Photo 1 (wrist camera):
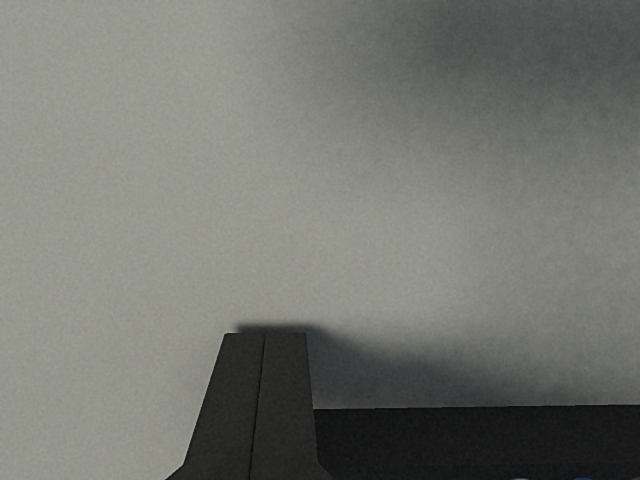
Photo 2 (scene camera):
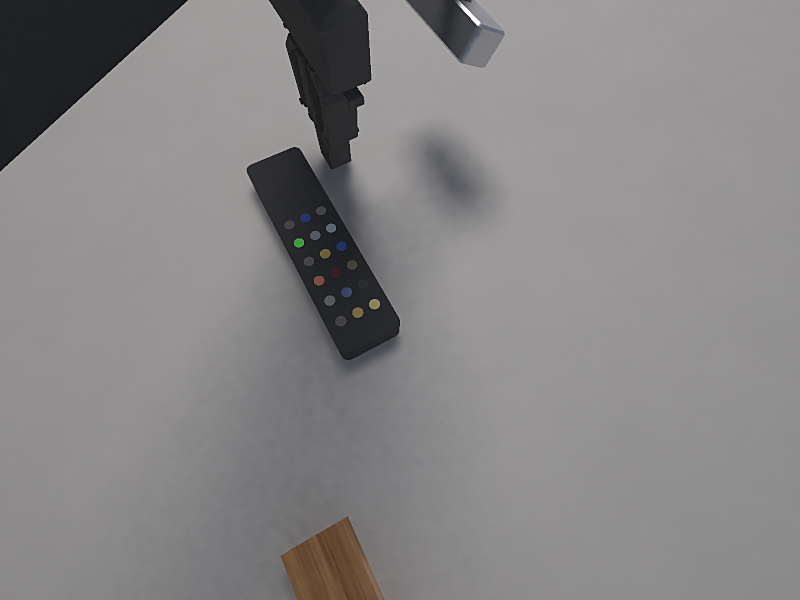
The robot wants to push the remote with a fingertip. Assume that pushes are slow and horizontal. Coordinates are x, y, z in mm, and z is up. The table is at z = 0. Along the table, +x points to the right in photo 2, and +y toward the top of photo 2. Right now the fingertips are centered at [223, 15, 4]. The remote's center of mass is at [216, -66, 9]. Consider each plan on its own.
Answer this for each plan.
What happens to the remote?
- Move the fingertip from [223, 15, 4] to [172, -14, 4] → It slides, and turns counterclockwise by about 25° (seen from above).
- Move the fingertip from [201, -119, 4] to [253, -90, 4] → It slides, and turns counterclockwise by about 30° (seen from above).
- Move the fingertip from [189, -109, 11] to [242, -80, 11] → It slides, and turns counterclockwise by about 30° (seen from above).
